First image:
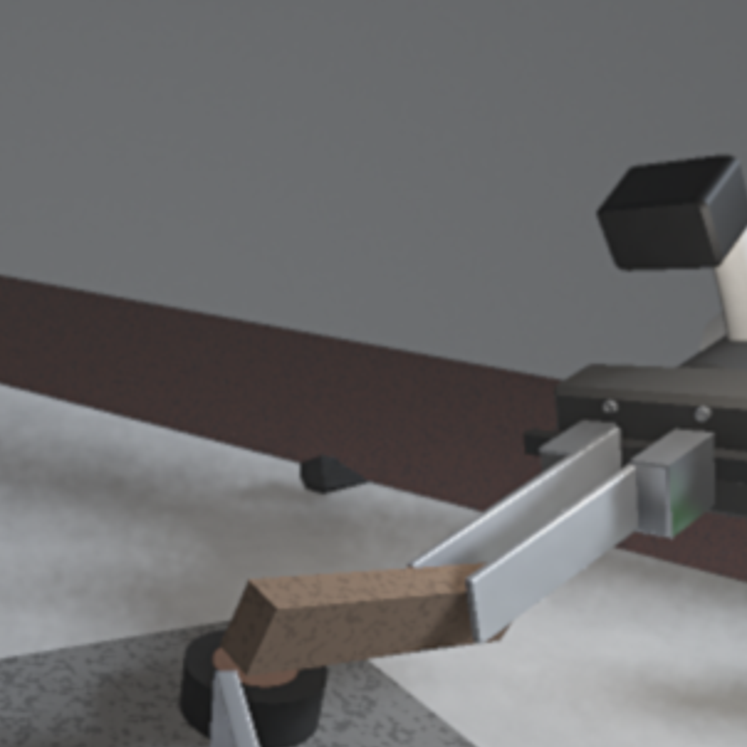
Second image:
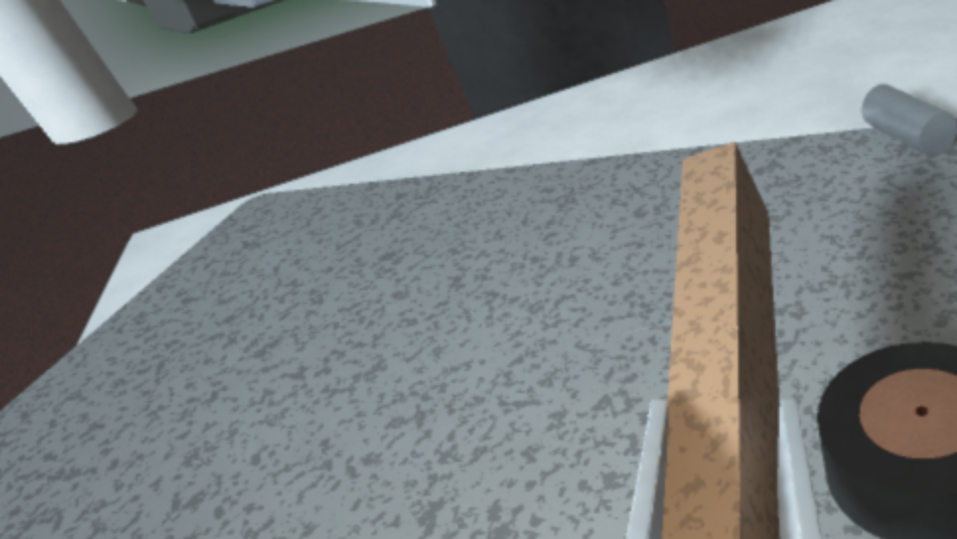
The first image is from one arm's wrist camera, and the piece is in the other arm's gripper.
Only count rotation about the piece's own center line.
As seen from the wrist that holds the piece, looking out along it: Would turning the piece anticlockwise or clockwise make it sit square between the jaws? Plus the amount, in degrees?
Clockwise, 22°
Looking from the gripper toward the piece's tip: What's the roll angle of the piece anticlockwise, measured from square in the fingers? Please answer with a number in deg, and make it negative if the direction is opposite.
22
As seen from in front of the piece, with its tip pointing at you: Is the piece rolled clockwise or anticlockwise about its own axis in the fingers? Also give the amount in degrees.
Clockwise, 22°
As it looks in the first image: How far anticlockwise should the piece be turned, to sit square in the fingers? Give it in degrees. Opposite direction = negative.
22
